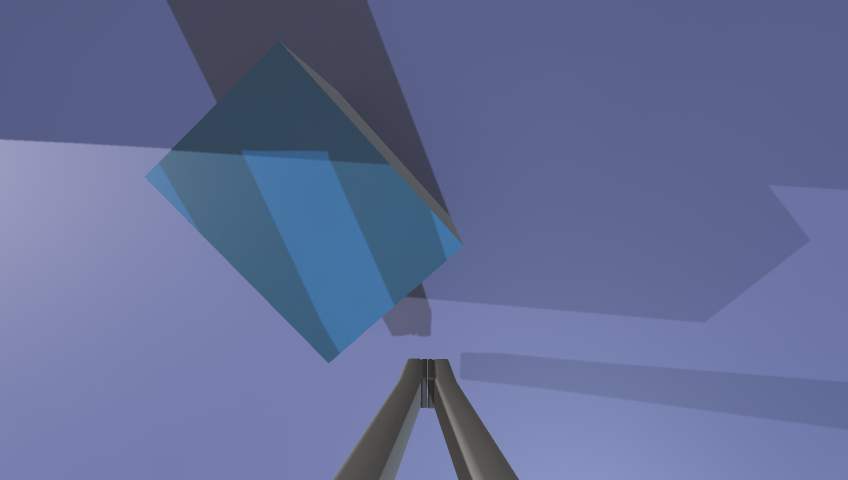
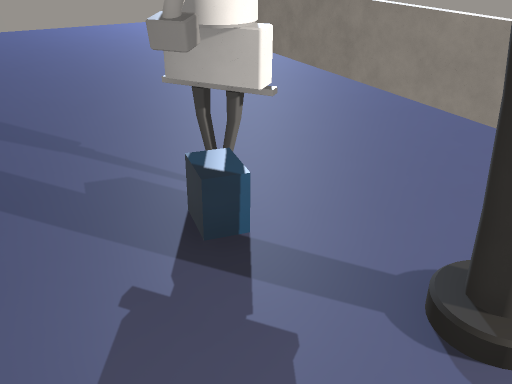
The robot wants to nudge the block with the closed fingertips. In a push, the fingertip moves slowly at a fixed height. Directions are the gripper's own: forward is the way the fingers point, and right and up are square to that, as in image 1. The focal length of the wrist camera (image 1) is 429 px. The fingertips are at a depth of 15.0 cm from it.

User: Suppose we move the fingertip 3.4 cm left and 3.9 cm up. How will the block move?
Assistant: It slides, and turns clockwise by about 25° (seen from above).

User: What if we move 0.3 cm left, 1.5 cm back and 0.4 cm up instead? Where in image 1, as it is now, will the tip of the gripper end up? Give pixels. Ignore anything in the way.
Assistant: [416, 383]

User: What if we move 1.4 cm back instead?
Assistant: [427, 392]
